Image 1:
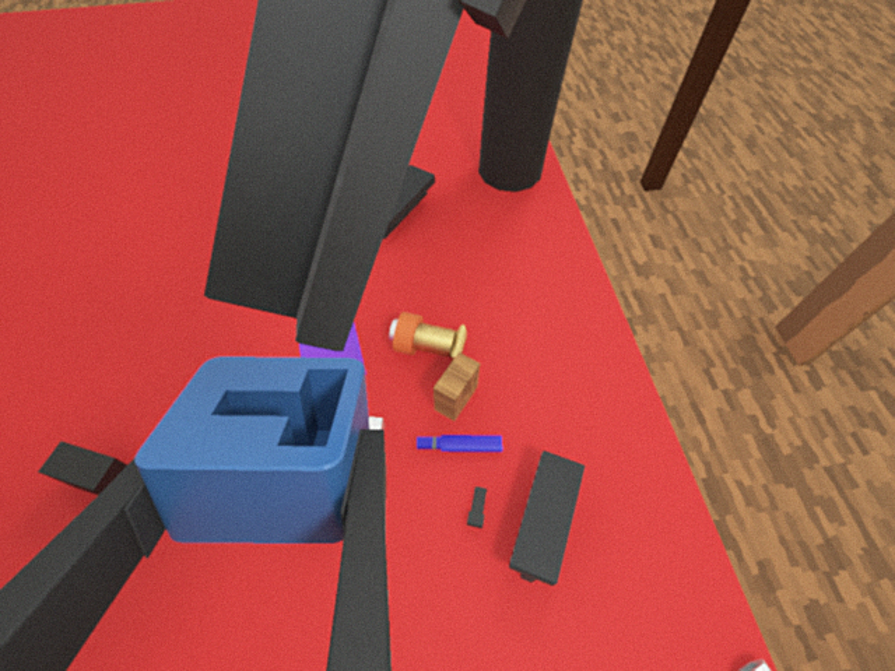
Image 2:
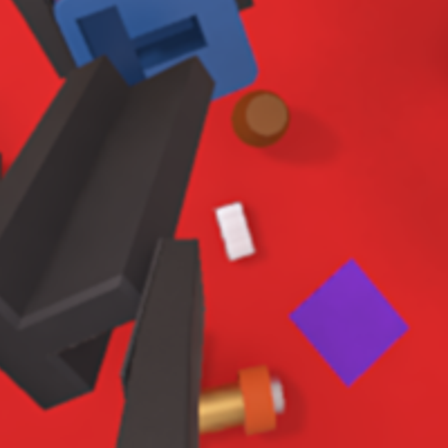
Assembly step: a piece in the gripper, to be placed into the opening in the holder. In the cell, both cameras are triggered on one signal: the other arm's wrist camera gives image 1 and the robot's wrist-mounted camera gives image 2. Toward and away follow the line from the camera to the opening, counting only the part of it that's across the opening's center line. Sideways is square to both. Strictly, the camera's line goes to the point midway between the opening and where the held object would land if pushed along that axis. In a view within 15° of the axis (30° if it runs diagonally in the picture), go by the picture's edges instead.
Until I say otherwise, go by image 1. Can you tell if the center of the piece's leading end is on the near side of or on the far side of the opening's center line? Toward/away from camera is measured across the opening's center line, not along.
far side
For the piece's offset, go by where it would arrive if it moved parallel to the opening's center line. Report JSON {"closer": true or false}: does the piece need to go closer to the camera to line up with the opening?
{"closer": true}
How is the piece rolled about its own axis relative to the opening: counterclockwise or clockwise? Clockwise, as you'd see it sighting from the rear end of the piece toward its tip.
counterclockwise
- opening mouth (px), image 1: [278, 403]
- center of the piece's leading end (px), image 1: [276, 307]
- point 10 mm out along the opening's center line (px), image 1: [272, 374]
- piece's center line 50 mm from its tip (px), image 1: [330, 100]
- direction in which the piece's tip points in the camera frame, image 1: [-0.38, 0.82, 0.44]
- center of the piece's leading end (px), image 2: [156, 91]
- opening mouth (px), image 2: [150, 49]
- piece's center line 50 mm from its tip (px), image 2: [111, 204]
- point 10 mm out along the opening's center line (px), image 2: [155, 58]
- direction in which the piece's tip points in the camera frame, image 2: [-0.03, -0.47, 0.88]
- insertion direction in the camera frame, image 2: [-0.36, -0.30, 0.88]
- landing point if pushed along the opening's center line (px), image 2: [143, 62]
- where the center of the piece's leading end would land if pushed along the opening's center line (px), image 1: [293, 396]
